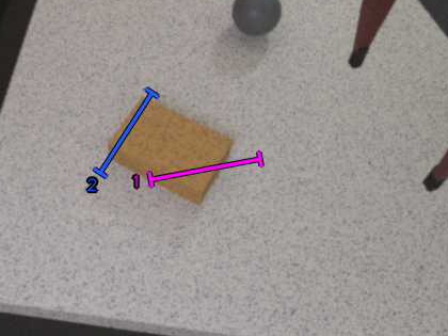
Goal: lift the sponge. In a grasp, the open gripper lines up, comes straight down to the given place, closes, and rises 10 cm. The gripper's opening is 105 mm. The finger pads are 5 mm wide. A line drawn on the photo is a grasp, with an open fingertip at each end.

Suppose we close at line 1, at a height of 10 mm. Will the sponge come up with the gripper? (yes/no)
no
